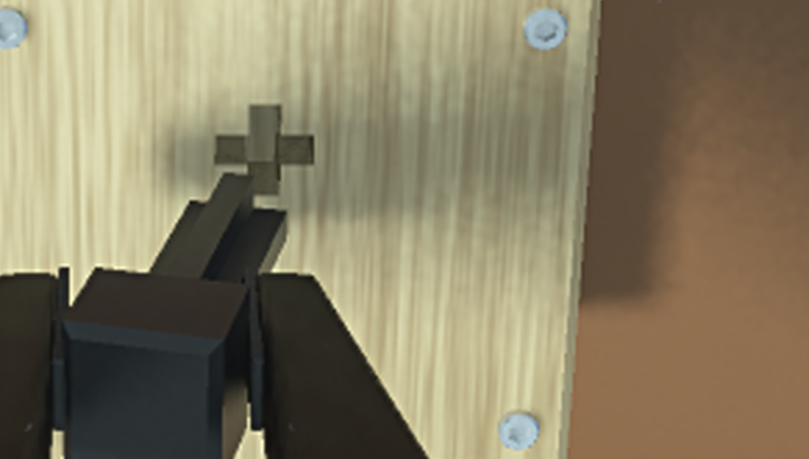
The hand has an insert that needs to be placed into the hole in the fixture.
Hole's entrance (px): (264, 150)
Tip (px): (238, 219)
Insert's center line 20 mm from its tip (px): (188, 315)
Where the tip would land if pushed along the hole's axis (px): (234, 181)
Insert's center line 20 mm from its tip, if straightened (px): (249, 320)

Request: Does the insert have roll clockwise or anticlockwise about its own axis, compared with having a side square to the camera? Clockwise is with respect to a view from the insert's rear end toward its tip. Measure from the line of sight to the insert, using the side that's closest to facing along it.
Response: Anticlockwise

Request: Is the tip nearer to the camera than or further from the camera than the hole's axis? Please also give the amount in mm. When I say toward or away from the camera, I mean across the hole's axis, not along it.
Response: Further, 2.9 mm

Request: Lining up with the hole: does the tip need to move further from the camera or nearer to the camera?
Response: Nearer

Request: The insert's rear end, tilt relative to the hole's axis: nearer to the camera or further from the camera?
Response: Nearer

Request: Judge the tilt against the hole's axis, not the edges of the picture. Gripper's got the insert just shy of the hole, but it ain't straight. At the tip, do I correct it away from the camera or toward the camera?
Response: Toward
